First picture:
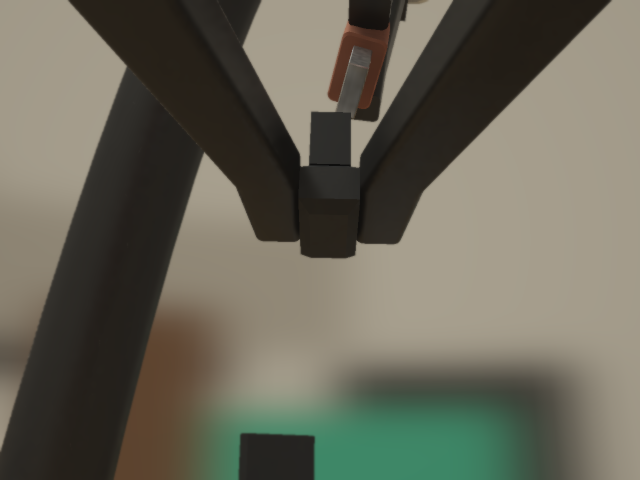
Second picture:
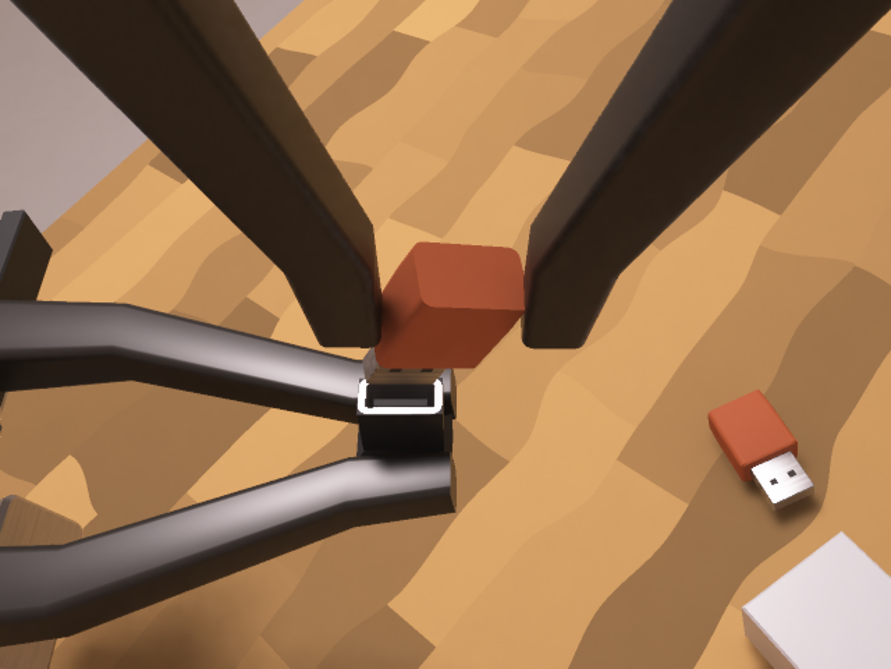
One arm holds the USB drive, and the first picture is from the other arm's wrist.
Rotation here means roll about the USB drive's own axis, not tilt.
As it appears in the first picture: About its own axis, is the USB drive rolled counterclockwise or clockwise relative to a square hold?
clockwise
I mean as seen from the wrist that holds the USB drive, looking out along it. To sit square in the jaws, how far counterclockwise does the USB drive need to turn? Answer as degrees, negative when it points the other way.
-10.3
